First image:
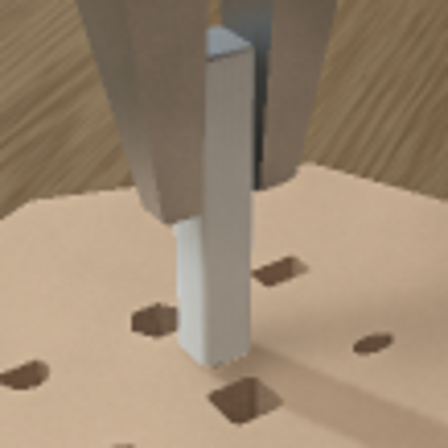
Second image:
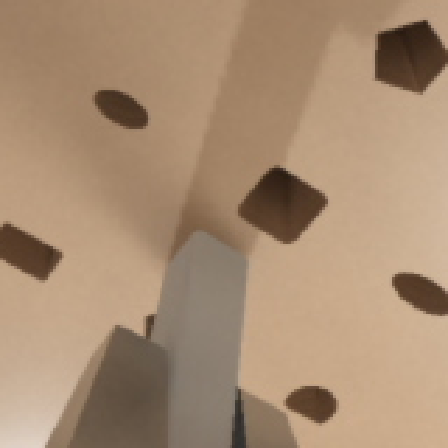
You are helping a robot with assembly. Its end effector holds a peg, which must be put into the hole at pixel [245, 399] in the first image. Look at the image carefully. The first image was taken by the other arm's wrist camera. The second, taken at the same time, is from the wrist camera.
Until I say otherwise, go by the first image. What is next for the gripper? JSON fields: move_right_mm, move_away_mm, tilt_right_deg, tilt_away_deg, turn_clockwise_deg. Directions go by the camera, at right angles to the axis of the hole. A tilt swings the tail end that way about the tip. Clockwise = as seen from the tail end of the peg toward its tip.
{"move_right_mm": 3.7, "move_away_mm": -10.9, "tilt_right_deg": -2, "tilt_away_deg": -2, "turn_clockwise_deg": 0}
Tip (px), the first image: x=214, y=349
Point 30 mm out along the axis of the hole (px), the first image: x=236, y=179
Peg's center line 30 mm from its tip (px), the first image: x=212, y=129
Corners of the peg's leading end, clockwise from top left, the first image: x=181, y=345, x=222, y=330, x=248, y=353, x=207, y=369
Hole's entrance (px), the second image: x=282, y=206
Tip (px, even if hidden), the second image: x=207, y=264
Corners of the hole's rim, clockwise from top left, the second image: x=274, y=162, x=332, y=199, x=289, y=247, x=232, y=213
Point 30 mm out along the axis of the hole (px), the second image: x=287, y=388
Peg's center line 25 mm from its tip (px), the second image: x=184, y=409
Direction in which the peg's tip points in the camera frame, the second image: [0.04, -0.61, 0.79]
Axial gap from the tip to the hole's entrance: 0 mm
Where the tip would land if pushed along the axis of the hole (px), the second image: x=207, y=263
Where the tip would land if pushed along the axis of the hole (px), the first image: x=214, y=351
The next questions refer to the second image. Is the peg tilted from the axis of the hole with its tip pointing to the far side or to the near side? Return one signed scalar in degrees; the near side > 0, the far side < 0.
-1
